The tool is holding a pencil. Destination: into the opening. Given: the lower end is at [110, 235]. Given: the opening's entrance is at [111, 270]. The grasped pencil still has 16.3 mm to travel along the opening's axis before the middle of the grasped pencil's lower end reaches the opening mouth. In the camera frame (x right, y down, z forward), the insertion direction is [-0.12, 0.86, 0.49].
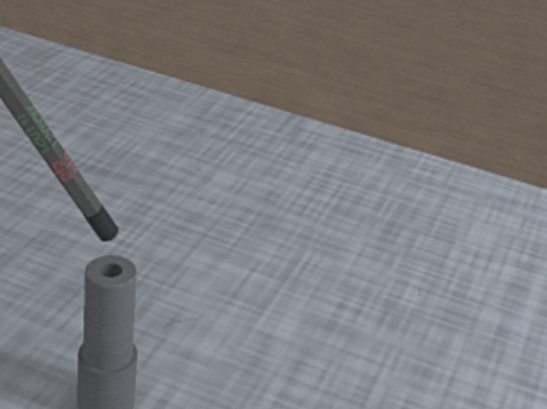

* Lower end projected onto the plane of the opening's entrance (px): [109, 270]
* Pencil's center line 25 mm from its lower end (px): [77, 188]
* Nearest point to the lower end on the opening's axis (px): [112, 235]

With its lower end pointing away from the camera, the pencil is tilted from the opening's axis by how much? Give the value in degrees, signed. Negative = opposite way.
+4.0

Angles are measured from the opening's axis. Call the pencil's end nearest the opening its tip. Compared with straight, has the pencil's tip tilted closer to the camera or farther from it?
Farther from the camera.
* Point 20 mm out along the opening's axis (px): [112, 227]
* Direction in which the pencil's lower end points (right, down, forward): [0.37, 0.74, 0.57]

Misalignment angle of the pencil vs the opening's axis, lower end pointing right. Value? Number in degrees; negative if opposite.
+29.3

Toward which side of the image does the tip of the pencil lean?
Right
